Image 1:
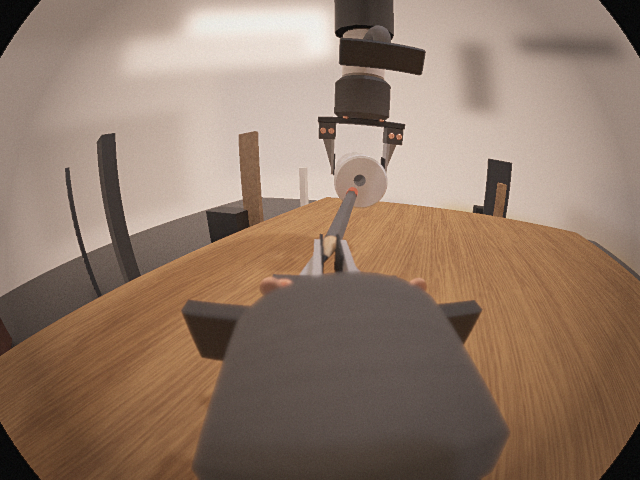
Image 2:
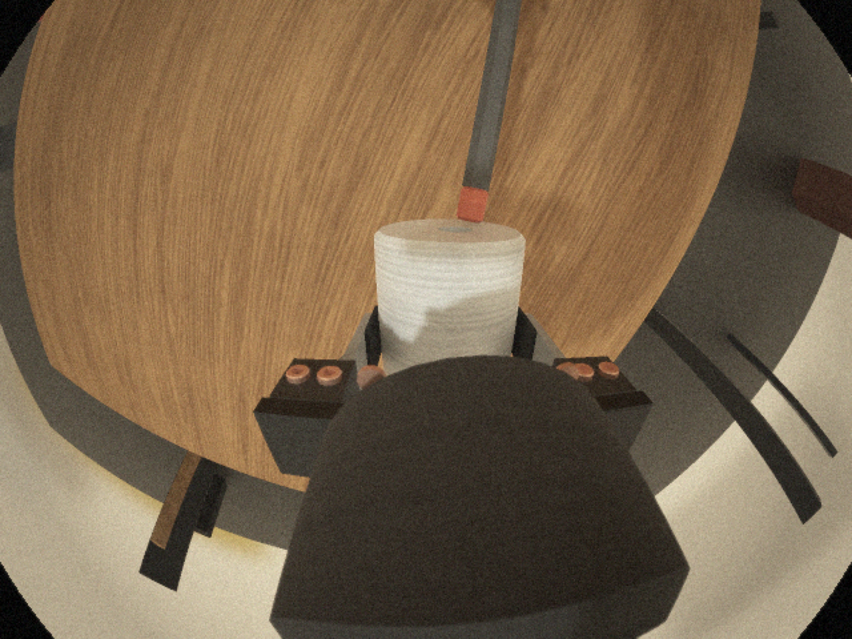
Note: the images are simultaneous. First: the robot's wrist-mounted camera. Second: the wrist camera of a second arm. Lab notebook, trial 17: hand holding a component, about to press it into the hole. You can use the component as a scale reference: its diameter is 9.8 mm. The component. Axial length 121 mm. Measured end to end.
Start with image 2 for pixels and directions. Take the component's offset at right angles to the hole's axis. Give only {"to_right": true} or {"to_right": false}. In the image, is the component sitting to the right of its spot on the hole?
{"to_right": true}
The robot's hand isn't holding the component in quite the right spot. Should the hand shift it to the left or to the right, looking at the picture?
It should shift it to the left.
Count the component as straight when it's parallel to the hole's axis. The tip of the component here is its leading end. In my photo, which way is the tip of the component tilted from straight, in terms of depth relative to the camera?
Toward the camera
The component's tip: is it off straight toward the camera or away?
Toward, by 4°.
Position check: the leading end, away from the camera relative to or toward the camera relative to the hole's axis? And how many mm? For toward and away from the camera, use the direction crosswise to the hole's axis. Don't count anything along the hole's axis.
Away, 11.5 mm
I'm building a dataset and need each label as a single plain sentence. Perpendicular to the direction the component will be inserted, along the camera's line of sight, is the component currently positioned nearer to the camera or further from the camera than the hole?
It is positioned further from the camera.
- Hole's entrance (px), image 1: [359, 180]
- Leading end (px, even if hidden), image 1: [352, 191]
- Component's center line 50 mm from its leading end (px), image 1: [345, 209]
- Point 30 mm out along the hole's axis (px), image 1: [363, 187]
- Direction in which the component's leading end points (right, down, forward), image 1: [0.24, -0.45, 0.86]
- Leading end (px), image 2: [468, 220]
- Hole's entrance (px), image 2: [455, 229]
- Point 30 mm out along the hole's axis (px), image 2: [456, 137]
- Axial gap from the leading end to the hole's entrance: 1.4 mm
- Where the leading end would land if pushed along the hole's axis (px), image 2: [468, 224]
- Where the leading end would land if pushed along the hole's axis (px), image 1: [352, 191]
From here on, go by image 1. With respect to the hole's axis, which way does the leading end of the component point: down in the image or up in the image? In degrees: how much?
Up, 2 degrees
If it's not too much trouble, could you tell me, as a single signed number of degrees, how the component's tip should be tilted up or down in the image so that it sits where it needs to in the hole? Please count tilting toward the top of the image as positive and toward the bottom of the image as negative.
-2°
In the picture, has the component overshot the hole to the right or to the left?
It has overshot to the left.
